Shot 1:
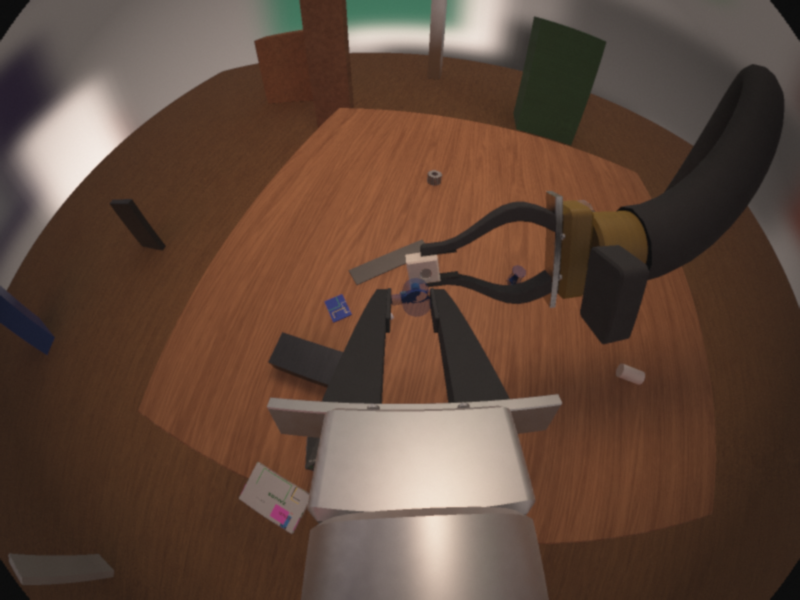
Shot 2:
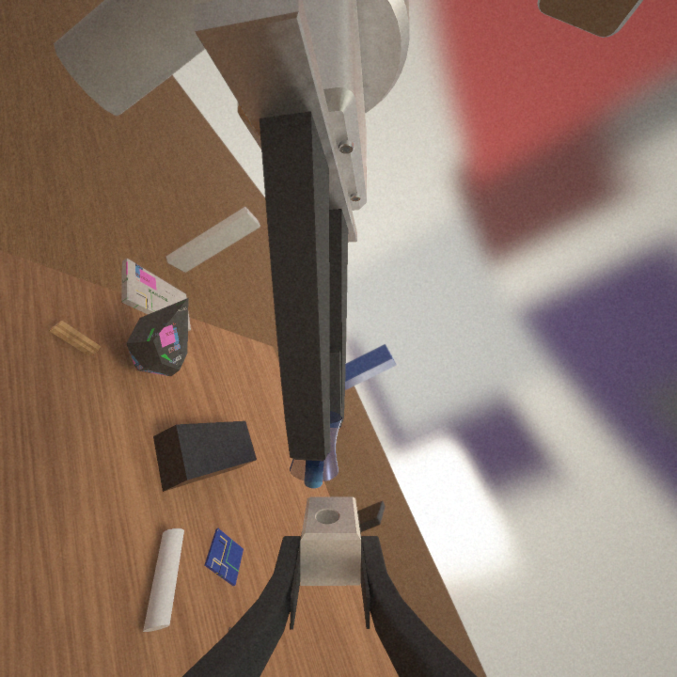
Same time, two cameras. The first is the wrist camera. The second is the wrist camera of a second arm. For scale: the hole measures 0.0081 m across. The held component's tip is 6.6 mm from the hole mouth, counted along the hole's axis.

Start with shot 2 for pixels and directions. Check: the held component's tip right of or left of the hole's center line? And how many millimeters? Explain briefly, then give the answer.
Tip at (313, 483), hole at (327, 515)
Gap along the axis ≈ 6.6 mm
Pushed straight in, it lands at (313, 500)
Its miss has a component of 14.5 px left
Scale that way ≈ 2.7 px/mm
Offset = 14.5 / 2.7 = 5.4 mm
Answer: left, 5.4 mm

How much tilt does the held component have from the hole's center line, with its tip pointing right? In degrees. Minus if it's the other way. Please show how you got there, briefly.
Tip at (313, 483)
10 mm back along its center line: (315, 458)
If it were straight, that would be at (313, 457)
The difference has a component of 1.5 px right
At about 2.6 px/mm, that's 1.5 / 2.6 = 0.6 mm
Its back end leans asin(0.6 / 10) = 3° that way, so its tip points left
Answer: -3

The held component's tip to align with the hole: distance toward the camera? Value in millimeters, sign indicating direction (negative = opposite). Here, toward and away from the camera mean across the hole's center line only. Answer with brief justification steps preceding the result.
Shot 2: tip at (313, 483), hole at (327, 515)
Shot 1: tip at (415, 286), hole at (425, 273)
Let g be the gap along the axis, d the offset away from shot 2's camera, and s the offset to the right in shot 2
s ≈ -5.4 mm
In shot 2 it looks 10.6 mm out along the axis: 0.84 g + 0.54 d + 0.01 s = 10.6
In shot 1 it looks -9.4 mm across the axis (right is positive): -1.0 d - 0.01 s = -9.4
Solving: g = 6.6 mm, d = 9.5 mm
Answer: 9.5
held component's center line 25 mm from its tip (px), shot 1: (416, 303)
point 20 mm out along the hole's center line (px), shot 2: (328, 459)
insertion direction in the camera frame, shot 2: [-0.01, 1.00, 0.01]
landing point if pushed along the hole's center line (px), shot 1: (414, 282)

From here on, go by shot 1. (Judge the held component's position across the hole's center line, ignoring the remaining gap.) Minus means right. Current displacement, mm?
9.1 mm

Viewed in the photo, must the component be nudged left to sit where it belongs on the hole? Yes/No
No
